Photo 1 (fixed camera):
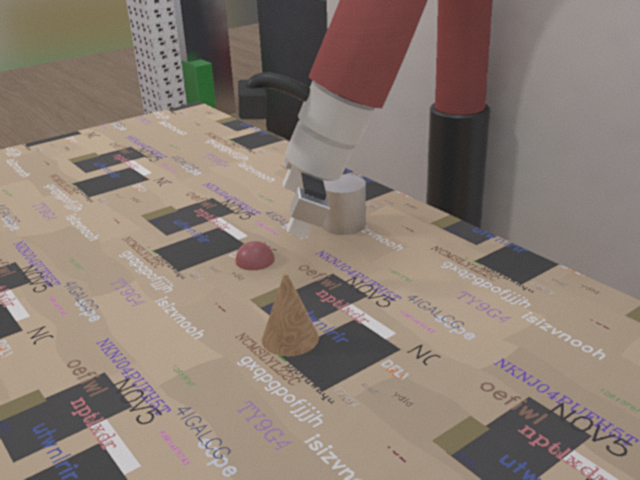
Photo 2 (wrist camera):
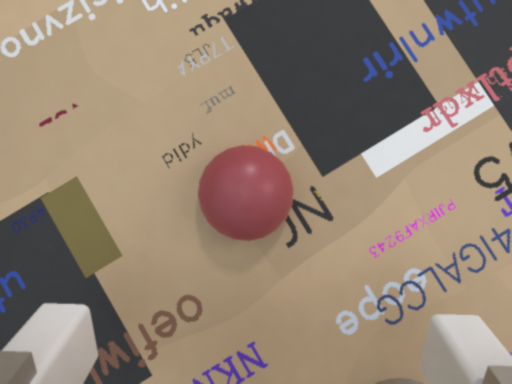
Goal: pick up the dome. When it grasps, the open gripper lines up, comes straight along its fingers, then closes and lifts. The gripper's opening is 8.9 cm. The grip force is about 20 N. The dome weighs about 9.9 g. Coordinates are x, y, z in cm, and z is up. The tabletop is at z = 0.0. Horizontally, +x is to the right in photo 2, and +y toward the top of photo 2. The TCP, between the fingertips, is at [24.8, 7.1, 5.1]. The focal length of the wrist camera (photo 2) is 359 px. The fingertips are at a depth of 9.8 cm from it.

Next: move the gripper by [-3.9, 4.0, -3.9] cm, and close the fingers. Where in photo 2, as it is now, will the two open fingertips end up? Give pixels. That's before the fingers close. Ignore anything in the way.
[45, 193] and [272, 198]

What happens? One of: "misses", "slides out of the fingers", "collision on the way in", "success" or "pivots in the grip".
collision on the way in
